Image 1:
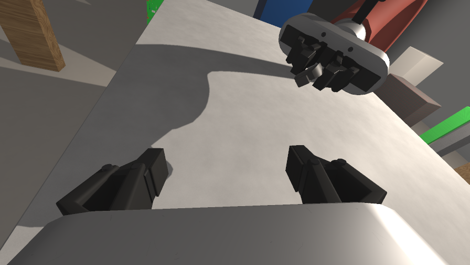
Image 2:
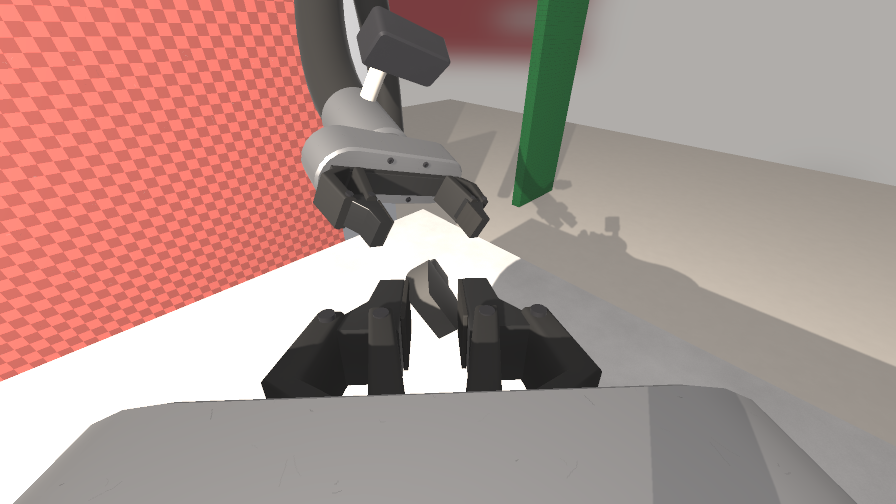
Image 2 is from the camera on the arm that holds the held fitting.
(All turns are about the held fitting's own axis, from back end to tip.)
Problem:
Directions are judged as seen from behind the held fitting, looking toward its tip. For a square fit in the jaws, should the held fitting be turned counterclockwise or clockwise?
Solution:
Clockwise
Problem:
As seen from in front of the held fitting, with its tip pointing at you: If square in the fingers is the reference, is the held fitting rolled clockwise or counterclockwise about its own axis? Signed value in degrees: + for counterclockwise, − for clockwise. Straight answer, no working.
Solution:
-31
